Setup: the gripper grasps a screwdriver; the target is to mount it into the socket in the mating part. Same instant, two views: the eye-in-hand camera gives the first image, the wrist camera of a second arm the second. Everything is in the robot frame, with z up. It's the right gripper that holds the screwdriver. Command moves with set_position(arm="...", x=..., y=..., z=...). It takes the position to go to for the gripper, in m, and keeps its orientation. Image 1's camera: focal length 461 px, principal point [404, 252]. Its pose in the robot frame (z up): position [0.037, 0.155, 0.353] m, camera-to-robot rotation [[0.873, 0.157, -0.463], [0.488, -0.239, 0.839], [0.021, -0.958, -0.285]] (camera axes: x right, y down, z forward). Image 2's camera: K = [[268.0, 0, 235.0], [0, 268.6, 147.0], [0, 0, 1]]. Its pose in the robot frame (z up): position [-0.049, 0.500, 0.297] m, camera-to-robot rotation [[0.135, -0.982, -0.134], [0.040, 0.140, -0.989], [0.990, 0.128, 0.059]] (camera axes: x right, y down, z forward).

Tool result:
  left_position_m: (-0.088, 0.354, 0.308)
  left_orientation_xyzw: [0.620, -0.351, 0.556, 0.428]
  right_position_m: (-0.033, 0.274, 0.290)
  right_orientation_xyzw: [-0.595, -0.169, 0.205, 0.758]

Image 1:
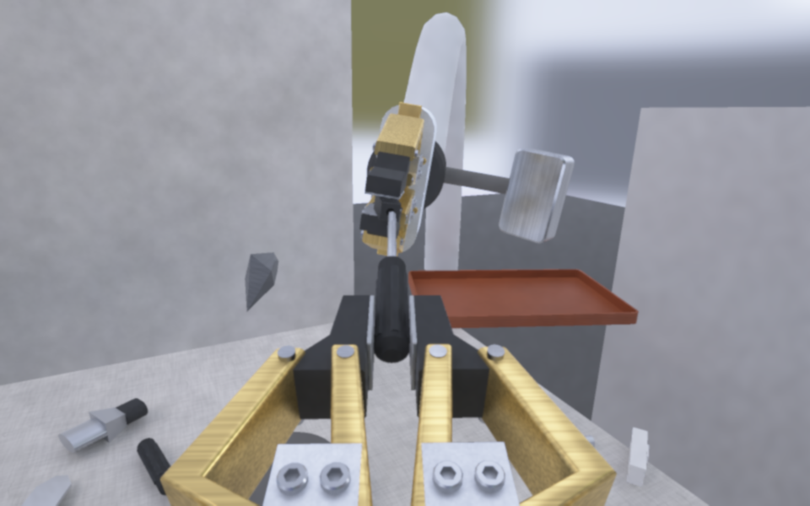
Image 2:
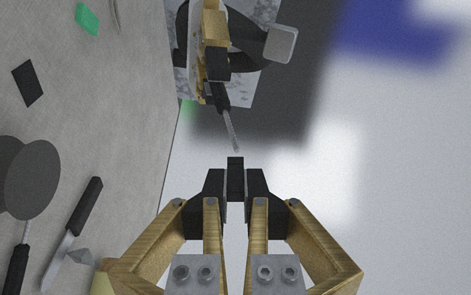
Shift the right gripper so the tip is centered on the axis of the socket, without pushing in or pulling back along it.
set_position(arm="right", x=-0.033, y=0.274, z=0.289)
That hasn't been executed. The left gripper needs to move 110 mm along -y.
set_position(arm="left", x=-0.088, y=0.244, z=0.308)
